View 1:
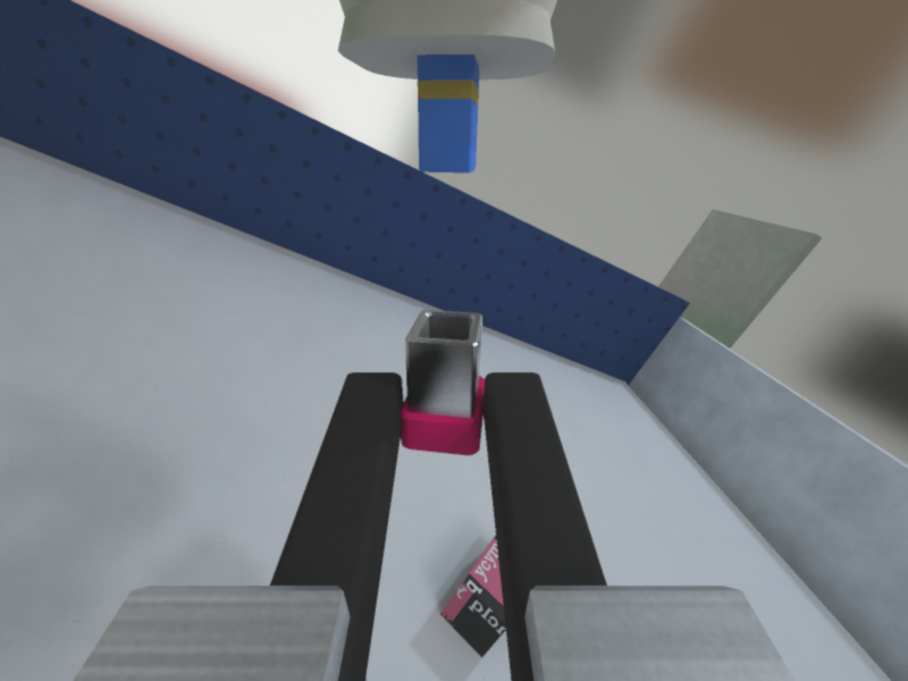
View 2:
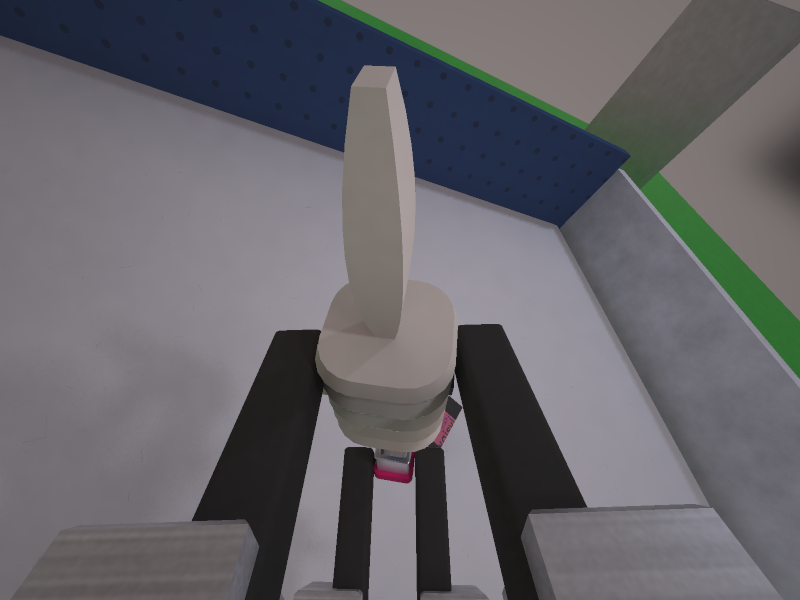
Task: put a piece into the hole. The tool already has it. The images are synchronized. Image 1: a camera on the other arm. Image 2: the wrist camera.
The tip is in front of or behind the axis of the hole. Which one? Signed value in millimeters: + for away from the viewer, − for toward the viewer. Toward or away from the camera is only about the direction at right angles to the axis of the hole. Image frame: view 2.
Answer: -1.8
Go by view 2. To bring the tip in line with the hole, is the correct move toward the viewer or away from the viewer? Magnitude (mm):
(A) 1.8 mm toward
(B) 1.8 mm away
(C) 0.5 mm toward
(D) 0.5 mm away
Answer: B
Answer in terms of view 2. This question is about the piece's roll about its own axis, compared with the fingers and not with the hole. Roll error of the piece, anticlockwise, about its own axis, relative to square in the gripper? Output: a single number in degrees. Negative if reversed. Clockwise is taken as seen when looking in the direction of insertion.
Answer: -11
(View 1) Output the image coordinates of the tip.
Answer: [449, 171]
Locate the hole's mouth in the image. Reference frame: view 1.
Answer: [446, 324]
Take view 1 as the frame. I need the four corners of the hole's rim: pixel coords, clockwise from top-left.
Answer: [428, 312], [473, 315], [467, 339], [416, 335]
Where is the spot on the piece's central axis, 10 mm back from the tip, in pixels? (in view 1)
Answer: [450, 99]
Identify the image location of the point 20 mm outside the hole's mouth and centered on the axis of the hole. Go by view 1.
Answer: [448, 218]
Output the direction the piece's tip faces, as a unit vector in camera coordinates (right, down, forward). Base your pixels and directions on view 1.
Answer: [-0.02, 0.91, 0.42]
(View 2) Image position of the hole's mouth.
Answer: [394, 439]
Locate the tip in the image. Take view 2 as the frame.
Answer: [393, 415]
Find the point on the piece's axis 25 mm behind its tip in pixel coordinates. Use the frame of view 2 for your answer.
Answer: [391, 378]
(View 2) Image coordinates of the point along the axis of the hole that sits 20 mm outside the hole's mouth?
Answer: [393, 419]
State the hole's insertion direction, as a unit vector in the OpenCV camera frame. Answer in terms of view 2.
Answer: [0.01, 0.64, 0.77]
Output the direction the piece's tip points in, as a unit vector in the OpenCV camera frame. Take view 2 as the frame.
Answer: [0.01, 0.64, 0.77]
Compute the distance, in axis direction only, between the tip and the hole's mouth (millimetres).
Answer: 27.7
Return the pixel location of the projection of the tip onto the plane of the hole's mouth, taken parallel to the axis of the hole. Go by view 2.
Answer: [394, 443]
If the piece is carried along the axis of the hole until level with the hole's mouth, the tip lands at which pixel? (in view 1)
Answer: [446, 328]
